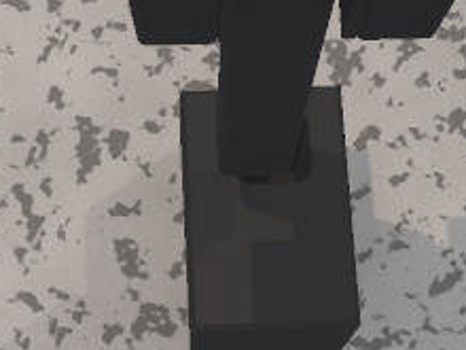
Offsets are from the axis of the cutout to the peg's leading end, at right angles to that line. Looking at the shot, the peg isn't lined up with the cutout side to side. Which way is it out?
Left
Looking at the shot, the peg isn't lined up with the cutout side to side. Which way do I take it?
Right
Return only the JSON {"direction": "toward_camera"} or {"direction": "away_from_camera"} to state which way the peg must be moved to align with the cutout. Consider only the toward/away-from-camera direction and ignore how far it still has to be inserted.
{"direction": "away_from_camera"}
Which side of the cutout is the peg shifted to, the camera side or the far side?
The camera side, 5 mm.
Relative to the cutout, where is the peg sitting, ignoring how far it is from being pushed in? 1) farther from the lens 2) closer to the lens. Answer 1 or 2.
2
